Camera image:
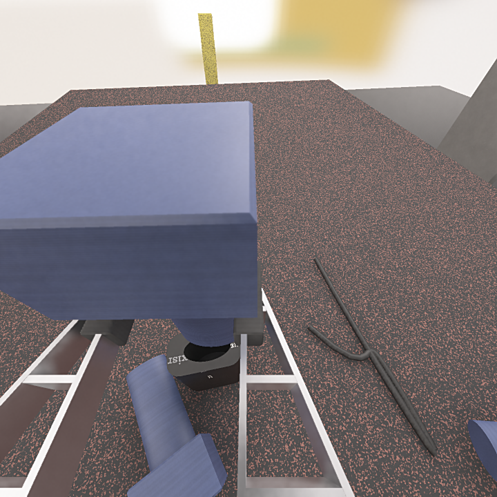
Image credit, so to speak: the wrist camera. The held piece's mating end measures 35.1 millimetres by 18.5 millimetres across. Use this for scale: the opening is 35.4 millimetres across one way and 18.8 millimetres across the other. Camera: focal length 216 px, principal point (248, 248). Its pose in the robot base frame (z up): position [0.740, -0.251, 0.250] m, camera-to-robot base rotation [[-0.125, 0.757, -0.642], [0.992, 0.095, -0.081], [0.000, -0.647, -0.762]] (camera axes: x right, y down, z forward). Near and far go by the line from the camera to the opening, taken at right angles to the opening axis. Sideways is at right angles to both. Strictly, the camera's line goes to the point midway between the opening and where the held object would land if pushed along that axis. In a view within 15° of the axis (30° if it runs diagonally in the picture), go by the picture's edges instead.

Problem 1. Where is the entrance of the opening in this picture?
(207, 347)

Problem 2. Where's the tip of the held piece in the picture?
(213, 329)

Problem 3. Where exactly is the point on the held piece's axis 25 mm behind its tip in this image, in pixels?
(205, 310)

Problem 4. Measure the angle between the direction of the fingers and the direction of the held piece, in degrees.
91

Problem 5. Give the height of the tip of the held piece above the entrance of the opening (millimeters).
48.2

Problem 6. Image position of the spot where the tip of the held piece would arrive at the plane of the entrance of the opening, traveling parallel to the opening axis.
(221, 353)

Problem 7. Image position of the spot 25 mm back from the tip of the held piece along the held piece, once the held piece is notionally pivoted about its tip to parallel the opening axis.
(206, 310)

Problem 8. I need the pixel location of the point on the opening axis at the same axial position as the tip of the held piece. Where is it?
(195, 322)

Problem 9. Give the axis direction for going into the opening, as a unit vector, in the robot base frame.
[0.00, 0.00, -1.00]

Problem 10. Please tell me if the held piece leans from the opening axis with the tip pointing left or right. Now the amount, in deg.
1° right

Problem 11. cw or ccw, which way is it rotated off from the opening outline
cw

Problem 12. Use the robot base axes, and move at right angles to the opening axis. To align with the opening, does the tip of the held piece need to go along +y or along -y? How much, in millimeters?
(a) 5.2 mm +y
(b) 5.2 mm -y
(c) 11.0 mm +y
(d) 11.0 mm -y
d

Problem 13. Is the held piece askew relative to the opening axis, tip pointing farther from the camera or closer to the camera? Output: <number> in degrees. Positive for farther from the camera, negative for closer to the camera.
-1

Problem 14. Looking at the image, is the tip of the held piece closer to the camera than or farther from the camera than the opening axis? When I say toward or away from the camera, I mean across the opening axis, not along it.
closer

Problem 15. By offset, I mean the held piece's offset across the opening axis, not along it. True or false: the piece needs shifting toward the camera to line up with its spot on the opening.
False

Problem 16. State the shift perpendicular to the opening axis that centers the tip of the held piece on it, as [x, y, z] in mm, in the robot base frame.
[-2.5, -11.0, 0.0]
